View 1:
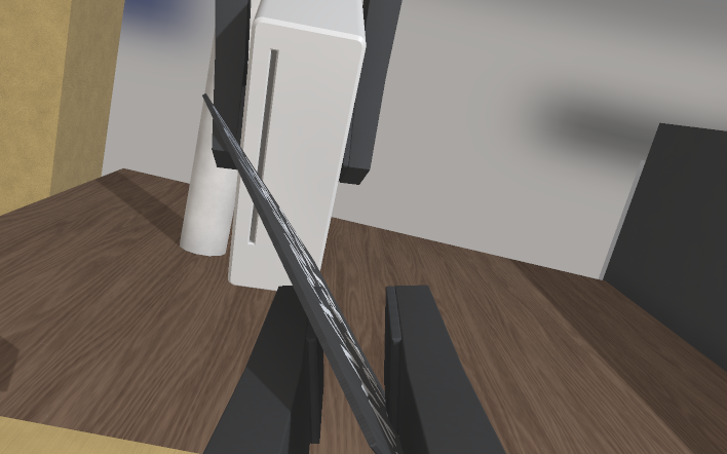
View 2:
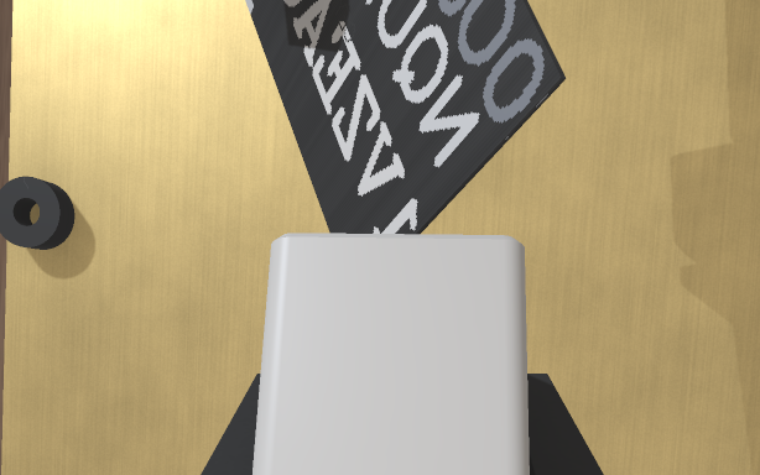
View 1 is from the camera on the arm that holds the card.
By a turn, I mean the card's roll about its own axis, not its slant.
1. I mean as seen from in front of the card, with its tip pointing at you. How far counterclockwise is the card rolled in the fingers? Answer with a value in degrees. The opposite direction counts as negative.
-22
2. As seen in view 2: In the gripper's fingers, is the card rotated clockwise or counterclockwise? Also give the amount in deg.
clockwise, 22°
